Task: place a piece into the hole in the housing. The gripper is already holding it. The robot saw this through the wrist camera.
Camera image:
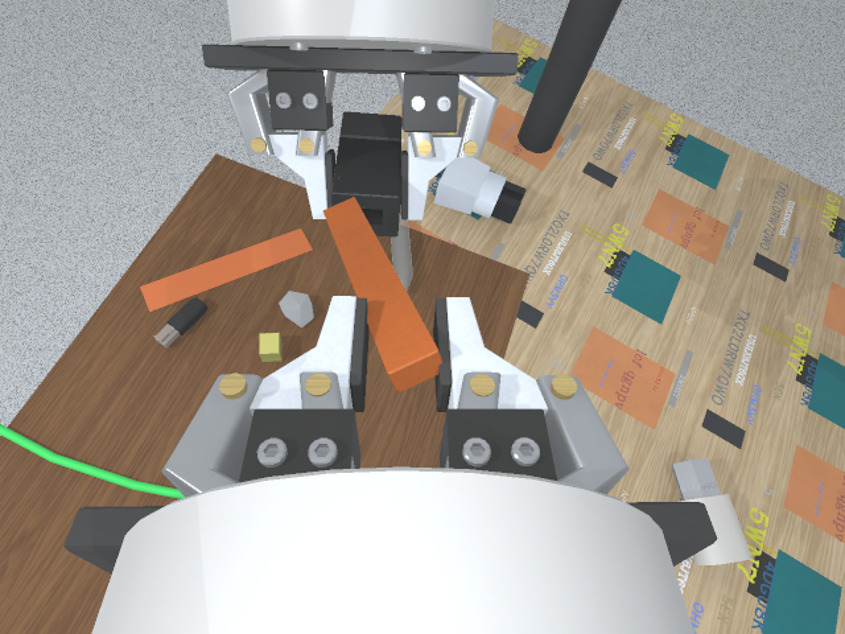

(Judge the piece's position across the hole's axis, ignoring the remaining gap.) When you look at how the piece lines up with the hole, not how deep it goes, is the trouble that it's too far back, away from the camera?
No

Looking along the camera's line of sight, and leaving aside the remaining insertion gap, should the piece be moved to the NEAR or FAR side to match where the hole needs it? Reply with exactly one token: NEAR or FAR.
FAR

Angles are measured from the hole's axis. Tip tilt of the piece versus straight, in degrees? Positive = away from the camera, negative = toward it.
+19.0°

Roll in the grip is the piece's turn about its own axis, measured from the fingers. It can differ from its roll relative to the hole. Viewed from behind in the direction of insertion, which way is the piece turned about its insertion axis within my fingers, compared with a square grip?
Anticlockwise

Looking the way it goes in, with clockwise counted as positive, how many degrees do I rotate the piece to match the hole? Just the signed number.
+19.8

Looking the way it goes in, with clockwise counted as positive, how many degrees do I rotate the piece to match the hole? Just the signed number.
+19.8

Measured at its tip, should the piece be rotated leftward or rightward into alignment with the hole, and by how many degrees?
Rightward, 14.2°

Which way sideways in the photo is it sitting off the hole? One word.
left

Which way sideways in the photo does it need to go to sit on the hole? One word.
right

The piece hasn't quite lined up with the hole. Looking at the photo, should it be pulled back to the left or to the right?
It should be pulled back to the right.
